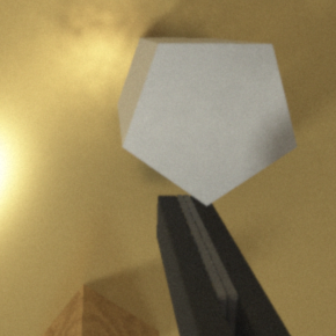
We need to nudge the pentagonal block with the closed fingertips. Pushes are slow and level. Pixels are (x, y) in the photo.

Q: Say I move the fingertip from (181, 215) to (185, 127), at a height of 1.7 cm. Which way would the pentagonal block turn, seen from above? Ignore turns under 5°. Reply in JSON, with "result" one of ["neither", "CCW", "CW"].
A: {"result": "neither"}
